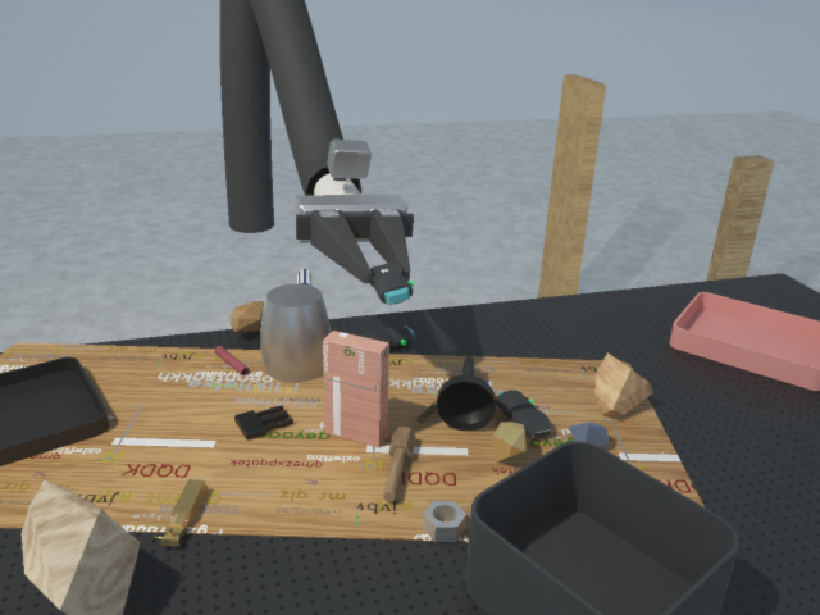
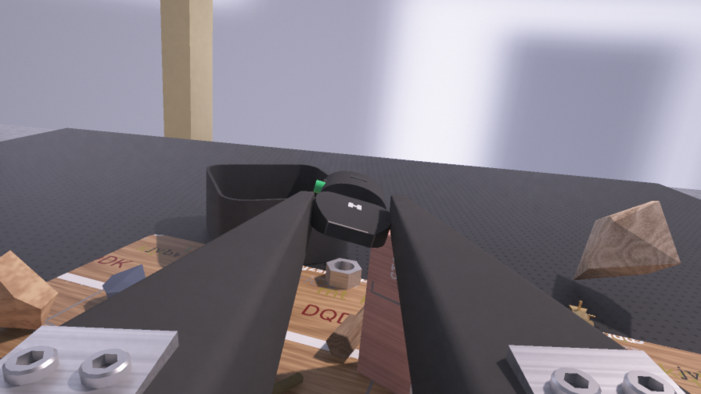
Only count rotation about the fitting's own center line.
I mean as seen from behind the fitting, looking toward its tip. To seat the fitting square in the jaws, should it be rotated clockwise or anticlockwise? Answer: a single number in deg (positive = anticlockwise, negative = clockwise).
14
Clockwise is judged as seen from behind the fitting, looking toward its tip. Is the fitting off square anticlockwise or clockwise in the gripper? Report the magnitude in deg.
clockwise, 14°
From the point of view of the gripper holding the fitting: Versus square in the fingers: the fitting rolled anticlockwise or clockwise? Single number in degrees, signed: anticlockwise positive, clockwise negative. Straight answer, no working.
-14
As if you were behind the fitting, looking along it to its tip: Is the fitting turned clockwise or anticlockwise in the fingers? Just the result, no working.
clockwise
